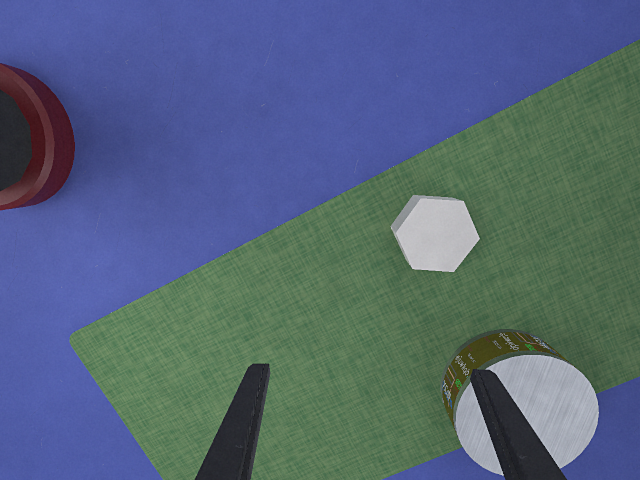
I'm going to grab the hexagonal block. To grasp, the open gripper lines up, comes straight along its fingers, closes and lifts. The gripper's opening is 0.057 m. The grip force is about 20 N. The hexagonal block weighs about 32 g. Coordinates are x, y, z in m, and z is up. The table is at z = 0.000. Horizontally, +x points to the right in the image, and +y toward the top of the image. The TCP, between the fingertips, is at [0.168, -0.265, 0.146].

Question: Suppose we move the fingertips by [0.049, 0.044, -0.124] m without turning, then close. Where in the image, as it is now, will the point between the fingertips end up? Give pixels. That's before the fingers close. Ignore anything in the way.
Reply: [438, 186]

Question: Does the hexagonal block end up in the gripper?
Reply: No.

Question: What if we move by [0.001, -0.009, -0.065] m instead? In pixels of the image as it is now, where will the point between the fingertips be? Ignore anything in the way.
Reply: [358, 311]

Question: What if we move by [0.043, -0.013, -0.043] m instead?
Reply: [468, 345]

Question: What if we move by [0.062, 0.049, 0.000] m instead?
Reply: [622, 201]

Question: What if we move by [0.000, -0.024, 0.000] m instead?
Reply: [367, 444]

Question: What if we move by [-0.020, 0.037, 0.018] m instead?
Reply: [291, 259]

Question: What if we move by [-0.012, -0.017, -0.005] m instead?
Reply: [326, 413]

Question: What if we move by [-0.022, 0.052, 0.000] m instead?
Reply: [288, 186]

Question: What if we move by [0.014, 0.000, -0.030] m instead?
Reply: [402, 327]
